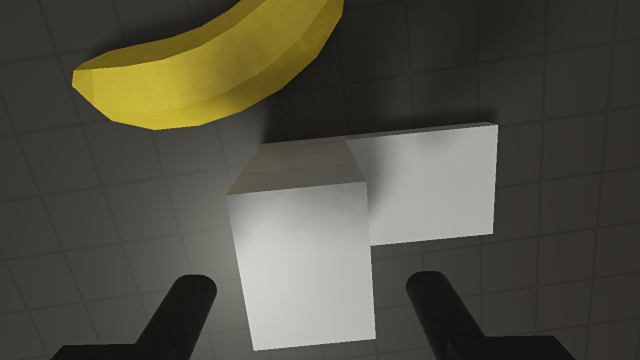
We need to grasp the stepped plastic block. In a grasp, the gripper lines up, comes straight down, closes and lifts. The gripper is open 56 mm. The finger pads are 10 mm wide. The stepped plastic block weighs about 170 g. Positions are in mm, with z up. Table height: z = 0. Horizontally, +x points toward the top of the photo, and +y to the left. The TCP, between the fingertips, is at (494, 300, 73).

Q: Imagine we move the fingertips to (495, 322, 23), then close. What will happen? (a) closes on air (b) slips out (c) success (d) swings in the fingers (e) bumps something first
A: e

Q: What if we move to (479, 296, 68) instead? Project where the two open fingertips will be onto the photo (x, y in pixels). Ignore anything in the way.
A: (238, 321) and (411, 318)

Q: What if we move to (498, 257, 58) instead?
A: (357, 251) and (520, 248)

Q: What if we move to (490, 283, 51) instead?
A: (280, 264) and (435, 262)

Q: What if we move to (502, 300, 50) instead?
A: (232, 230) and (390, 228)

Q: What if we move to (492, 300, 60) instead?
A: (228, 272) and (394, 270)

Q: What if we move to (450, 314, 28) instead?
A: (218, 316) and (342, 314)
